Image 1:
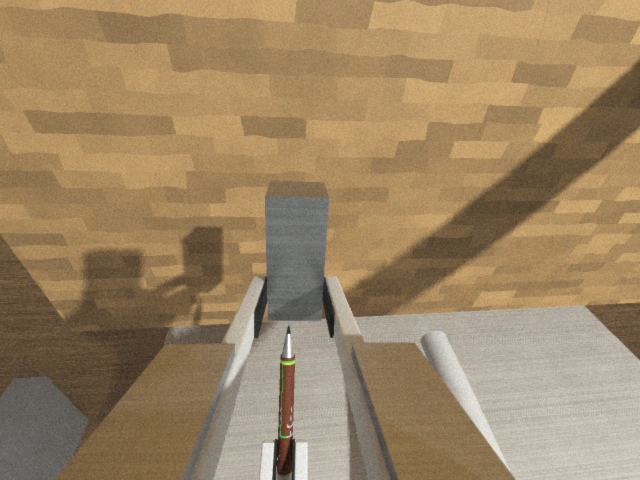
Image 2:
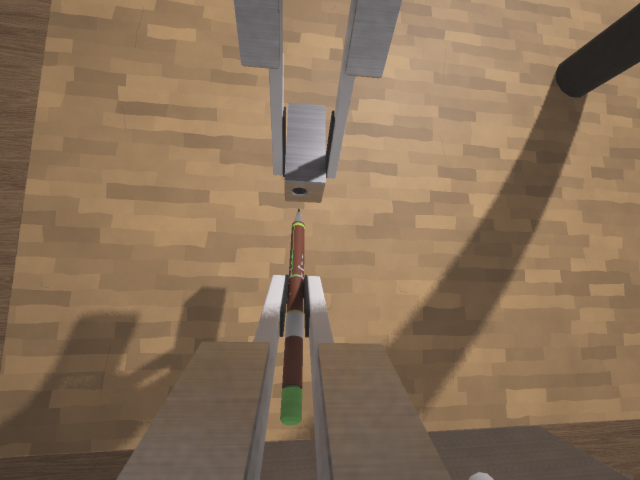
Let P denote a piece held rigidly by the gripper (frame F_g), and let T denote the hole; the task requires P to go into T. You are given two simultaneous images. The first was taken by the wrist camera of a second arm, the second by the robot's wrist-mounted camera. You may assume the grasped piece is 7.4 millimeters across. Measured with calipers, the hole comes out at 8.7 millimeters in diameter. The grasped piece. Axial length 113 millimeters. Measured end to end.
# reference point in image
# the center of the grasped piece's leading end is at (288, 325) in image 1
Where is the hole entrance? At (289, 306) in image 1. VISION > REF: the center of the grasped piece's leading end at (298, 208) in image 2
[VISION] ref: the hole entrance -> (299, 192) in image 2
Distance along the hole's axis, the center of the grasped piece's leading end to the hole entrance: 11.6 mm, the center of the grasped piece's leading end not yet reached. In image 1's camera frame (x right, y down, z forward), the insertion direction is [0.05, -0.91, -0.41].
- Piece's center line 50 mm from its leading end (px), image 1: (285, 426)
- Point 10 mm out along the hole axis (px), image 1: (288, 323)
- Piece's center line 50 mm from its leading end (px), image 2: (296, 275)
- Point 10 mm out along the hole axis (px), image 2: (299, 206)
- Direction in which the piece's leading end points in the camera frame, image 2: [-0.03, -0.71, 0.71]
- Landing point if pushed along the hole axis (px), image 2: (299, 191)
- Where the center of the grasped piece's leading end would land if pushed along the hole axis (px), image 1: (288, 306)
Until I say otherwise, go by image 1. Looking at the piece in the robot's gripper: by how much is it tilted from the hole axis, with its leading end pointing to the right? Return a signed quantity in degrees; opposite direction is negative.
1.1
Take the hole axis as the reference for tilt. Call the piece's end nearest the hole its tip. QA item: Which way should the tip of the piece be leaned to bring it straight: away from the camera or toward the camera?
The tip should be leaned 24.6° toward the camera.
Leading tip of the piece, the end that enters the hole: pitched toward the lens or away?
Away
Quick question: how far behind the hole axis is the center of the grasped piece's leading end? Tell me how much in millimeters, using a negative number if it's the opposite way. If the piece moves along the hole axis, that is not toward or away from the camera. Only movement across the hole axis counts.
-0.1
